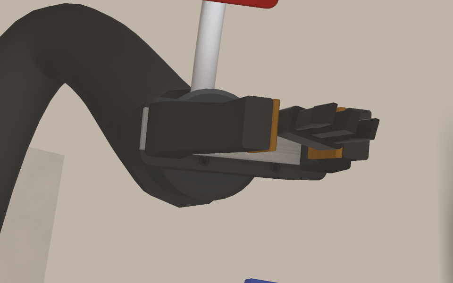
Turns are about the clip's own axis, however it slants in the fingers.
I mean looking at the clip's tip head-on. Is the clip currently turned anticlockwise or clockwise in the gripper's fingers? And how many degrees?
Clockwise, 13°

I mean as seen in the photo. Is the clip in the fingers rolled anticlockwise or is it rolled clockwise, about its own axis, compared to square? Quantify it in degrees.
Clockwise, 13°

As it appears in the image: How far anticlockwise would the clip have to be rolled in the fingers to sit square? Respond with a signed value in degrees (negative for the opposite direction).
+13
